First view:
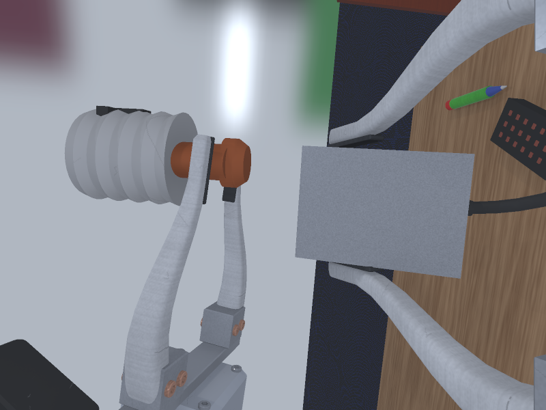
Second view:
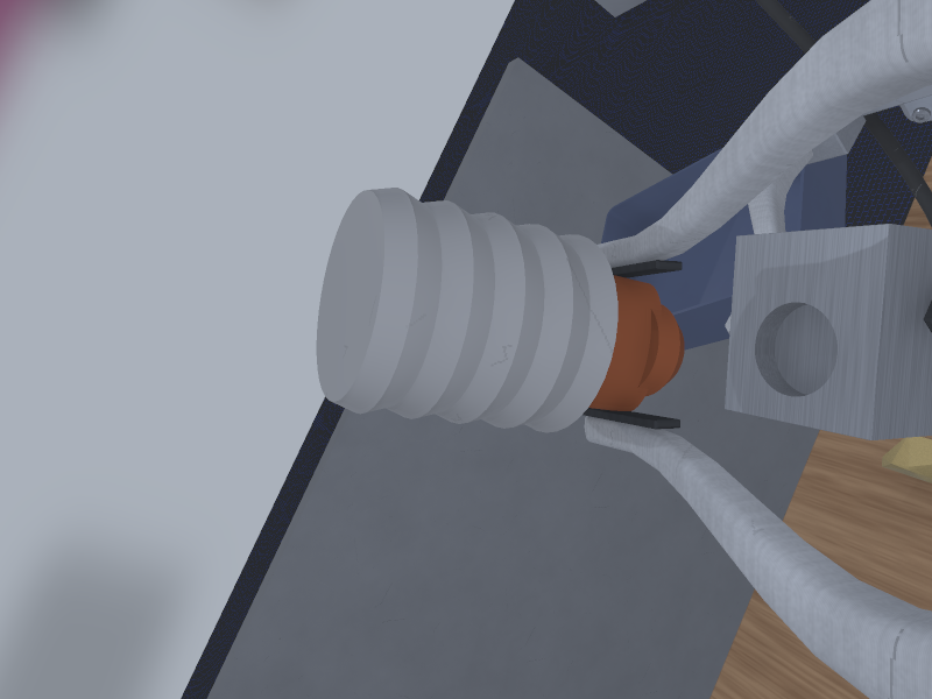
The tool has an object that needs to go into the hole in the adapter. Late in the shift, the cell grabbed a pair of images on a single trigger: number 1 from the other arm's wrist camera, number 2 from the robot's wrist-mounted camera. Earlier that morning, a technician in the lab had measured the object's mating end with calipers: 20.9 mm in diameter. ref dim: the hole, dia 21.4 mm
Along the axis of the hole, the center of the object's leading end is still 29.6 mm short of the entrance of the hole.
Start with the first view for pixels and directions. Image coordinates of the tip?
[247, 164]

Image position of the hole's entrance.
[313, 195]

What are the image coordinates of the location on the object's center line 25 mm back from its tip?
[191, 160]

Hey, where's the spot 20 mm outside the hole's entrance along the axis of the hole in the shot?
[266, 191]

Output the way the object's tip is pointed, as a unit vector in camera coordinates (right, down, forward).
[0.99, 0.08, -0.15]

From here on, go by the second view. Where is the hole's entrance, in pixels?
[793, 349]

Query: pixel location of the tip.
[659, 351]

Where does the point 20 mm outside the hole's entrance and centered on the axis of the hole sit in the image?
[729, 348]

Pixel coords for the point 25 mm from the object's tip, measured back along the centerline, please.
[566, 335]

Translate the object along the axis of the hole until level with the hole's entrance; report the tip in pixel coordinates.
[754, 352]

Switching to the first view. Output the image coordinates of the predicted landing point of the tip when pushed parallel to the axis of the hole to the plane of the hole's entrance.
[316, 168]

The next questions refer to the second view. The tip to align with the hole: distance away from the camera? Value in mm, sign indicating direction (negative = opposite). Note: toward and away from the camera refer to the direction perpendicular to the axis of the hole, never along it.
-11

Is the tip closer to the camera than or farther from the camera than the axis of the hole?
Farther

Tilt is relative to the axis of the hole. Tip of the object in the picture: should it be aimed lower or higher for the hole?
higher

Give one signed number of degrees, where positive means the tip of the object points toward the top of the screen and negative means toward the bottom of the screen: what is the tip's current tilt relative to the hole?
-8

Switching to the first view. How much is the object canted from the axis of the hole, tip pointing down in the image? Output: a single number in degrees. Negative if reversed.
0
